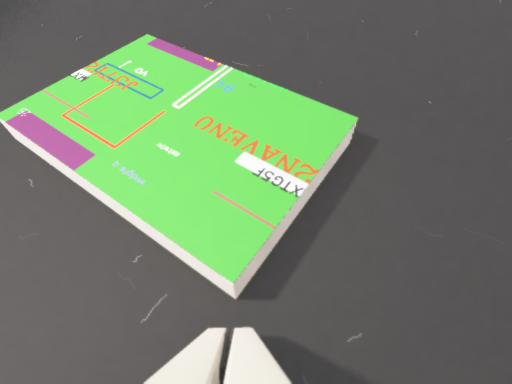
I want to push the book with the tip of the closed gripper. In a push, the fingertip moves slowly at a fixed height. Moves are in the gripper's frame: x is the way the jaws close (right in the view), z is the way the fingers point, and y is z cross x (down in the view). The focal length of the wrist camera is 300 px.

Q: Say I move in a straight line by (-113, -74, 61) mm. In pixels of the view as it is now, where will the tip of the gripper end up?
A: (43, 158)

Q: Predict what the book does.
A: It slides along with almost no turn.
